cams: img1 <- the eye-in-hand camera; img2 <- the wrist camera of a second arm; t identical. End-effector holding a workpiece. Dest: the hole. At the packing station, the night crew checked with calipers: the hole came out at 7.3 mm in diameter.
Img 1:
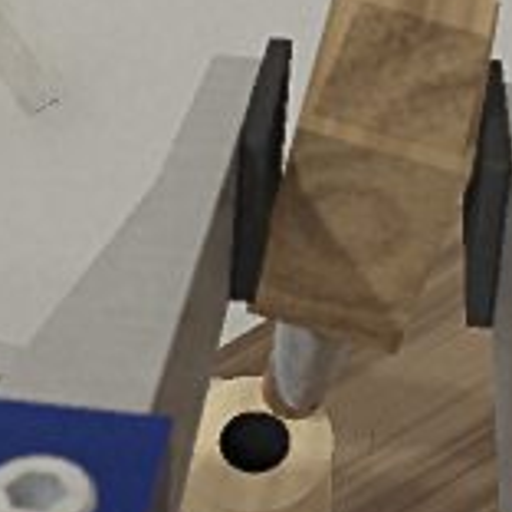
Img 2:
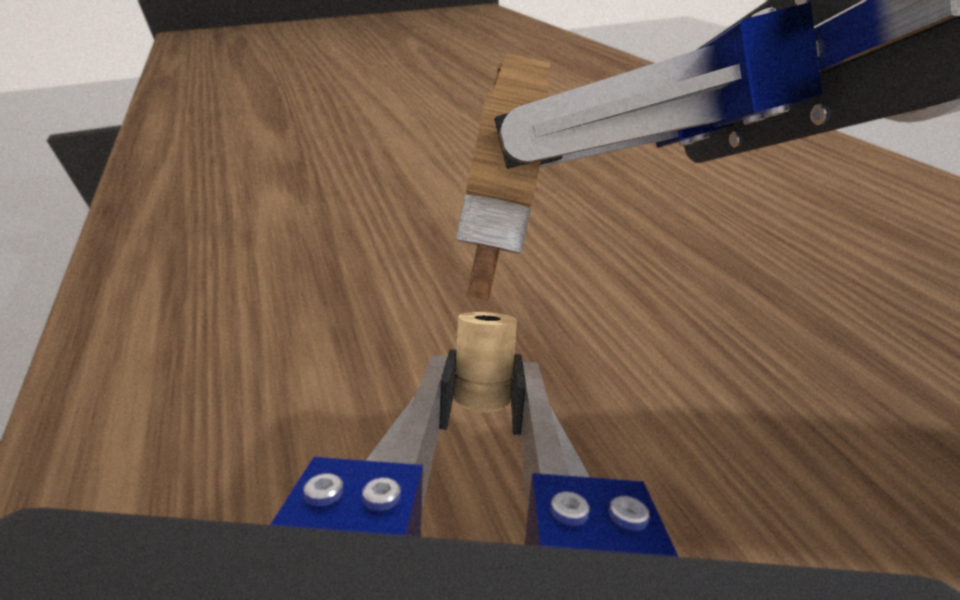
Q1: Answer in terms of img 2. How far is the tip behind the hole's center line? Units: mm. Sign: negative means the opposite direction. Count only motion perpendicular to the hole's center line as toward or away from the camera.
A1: 3.1

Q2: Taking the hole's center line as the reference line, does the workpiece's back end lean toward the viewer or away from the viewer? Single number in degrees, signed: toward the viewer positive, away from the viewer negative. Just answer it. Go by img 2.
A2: -10

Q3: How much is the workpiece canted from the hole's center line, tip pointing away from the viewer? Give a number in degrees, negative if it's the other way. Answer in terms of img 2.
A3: -10

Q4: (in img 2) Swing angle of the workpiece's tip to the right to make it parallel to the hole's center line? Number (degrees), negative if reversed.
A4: 8

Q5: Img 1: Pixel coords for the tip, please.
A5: (292, 391)

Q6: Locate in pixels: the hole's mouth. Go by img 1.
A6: (255, 441)

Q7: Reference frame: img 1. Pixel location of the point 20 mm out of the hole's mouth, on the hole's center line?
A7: (256, 308)

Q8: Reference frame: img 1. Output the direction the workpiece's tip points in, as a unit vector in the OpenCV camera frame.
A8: [-0.19, 0.71, 0.68]

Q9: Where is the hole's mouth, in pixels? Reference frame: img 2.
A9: (487, 318)

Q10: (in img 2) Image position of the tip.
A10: (477, 297)

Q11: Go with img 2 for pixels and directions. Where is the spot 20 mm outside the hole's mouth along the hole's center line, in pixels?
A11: (492, 243)

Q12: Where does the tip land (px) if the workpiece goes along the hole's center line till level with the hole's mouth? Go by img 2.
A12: (476, 315)

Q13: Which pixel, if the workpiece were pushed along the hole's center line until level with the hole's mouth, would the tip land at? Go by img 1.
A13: (291, 421)
